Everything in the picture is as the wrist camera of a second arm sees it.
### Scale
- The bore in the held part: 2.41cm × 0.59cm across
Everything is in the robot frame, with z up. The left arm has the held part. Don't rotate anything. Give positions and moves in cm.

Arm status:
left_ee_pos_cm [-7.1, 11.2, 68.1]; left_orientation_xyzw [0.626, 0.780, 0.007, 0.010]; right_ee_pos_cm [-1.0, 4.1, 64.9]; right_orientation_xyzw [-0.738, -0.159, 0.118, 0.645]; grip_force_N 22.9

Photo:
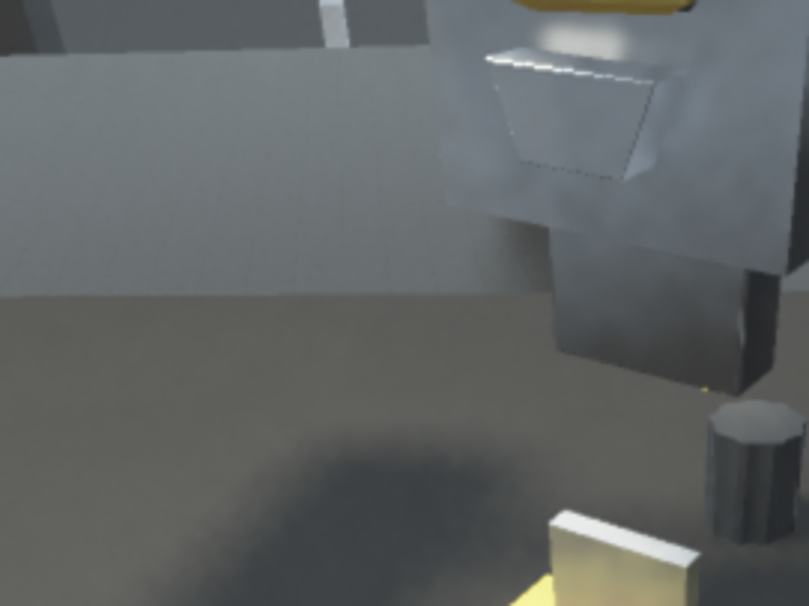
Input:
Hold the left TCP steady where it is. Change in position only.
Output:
[0.0, 0.0, 0.0]

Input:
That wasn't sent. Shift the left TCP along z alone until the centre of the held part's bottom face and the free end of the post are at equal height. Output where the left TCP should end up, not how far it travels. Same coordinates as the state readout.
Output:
[-7.1, 11.2, 66.1]
